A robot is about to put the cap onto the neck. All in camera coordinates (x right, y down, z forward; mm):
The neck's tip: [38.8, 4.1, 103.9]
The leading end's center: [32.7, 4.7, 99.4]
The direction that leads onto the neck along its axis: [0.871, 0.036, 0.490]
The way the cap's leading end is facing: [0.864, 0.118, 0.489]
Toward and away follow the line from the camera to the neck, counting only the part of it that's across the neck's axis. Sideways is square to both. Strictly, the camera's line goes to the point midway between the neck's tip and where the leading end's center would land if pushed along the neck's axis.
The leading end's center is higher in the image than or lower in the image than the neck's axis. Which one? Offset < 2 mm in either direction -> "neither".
neither
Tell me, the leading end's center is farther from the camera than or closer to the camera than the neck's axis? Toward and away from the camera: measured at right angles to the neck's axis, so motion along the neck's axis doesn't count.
Closer
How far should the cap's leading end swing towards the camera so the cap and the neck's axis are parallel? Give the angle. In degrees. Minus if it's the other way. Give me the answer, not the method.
0
